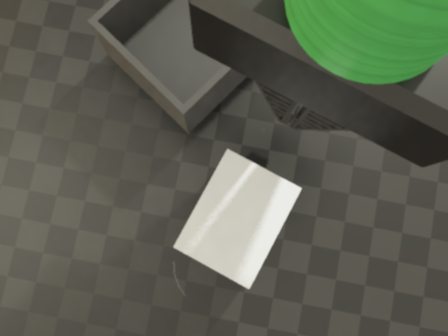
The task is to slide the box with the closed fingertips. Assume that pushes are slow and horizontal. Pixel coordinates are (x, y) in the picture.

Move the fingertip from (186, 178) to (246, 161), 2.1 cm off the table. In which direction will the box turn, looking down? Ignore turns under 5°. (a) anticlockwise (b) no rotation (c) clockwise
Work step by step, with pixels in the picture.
In the picture, it goes mostly right.
The center of mass is at (236, 218).
The push's line passes above the center of mass.
Pushing right, above the center of mass, turns it clockwise.
Answer: c
